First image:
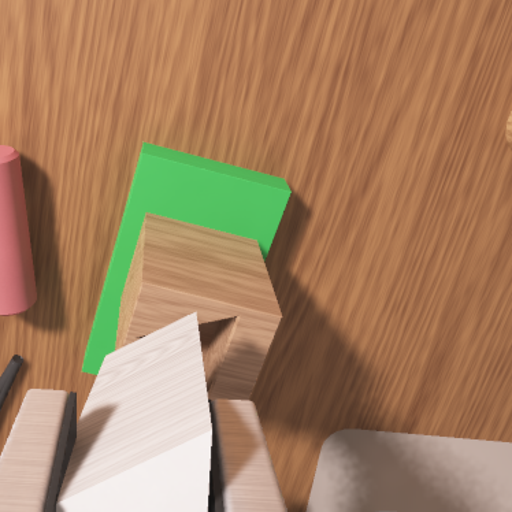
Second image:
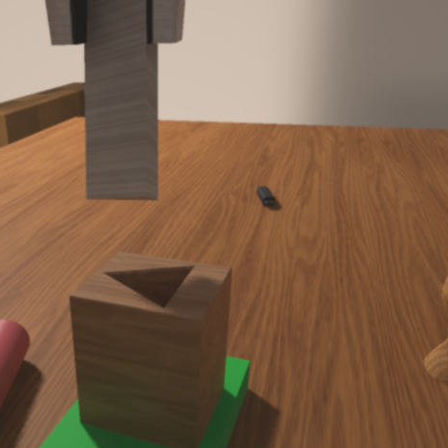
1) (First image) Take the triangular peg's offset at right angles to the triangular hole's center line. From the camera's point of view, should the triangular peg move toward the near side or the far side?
Toward the far side.
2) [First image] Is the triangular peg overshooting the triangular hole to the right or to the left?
left
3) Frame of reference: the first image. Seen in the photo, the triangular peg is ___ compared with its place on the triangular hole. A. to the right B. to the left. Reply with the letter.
B
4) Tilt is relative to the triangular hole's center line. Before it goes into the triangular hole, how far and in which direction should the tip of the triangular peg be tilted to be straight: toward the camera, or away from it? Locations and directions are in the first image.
20.7° toward the camera
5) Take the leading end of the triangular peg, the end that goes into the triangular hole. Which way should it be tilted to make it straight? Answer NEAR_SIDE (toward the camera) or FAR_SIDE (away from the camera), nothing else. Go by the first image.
NEAR_SIDE
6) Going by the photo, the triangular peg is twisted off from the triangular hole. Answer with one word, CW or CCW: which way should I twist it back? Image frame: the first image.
CW
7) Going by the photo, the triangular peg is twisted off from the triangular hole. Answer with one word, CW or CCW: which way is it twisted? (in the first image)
CCW
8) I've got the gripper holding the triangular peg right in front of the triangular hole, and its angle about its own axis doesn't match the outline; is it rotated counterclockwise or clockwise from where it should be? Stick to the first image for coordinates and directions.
It's rotated 12.5° counterclockwise from where it should be.
